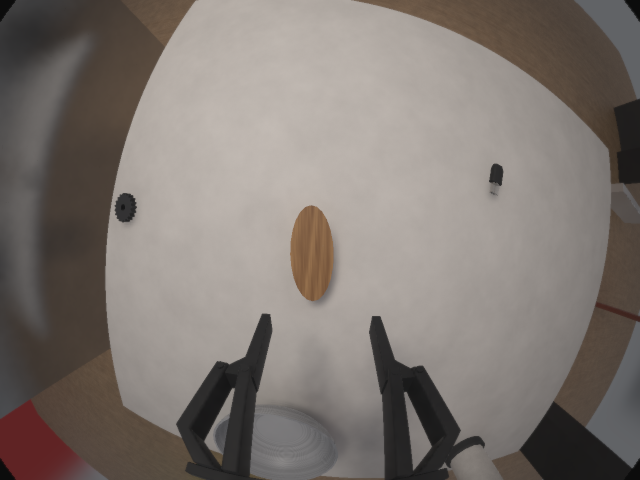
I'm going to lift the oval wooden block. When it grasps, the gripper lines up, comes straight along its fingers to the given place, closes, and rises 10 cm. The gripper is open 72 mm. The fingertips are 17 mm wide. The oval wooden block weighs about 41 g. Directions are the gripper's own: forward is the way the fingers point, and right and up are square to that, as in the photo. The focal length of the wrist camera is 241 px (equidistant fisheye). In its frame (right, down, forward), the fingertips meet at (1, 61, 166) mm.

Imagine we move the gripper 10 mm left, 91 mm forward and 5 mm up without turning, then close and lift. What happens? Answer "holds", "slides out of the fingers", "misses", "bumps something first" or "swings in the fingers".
misses
